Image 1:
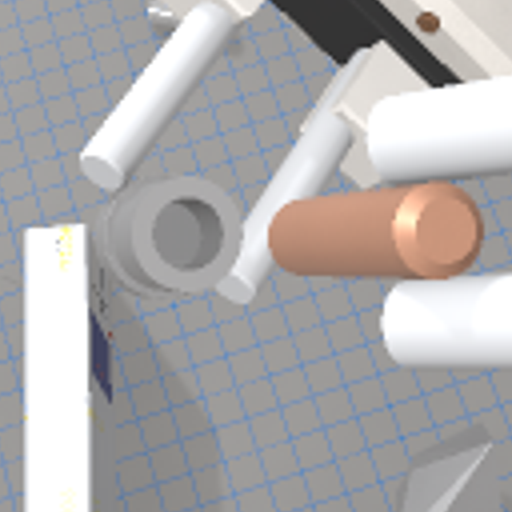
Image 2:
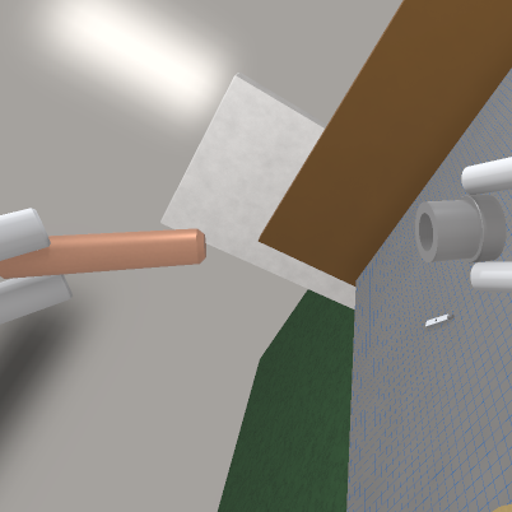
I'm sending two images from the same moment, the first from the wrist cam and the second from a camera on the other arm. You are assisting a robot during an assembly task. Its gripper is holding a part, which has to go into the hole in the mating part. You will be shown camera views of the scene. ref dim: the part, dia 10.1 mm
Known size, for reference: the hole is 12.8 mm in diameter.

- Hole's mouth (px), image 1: [188, 233]
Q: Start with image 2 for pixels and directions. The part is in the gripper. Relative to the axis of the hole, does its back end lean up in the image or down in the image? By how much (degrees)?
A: 1° up
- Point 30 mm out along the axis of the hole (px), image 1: [239, 228]
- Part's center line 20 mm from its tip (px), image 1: [354, 235]
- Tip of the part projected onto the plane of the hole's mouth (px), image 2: [421, 230]
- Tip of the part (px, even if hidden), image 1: [300, 237]
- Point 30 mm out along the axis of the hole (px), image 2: [334, 238]
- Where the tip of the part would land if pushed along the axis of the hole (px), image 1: [171, 247]
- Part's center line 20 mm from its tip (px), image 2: [122, 251]
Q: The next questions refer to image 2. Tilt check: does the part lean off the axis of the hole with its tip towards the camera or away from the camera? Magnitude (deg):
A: 1° towards
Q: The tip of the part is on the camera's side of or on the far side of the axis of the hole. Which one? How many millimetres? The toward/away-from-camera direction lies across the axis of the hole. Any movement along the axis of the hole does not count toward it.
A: 3.7 mm to the far side
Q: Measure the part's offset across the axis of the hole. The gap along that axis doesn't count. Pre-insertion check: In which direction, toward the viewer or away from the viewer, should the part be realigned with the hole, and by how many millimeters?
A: Toward the viewer, 3.7 mm
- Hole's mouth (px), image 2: [425, 232]
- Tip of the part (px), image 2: [205, 245]
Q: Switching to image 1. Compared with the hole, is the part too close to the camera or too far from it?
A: Too close
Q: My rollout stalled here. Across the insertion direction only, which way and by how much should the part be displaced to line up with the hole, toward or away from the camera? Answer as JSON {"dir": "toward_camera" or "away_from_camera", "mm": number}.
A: {"dir": "away_from_camera", "mm": 3.2}
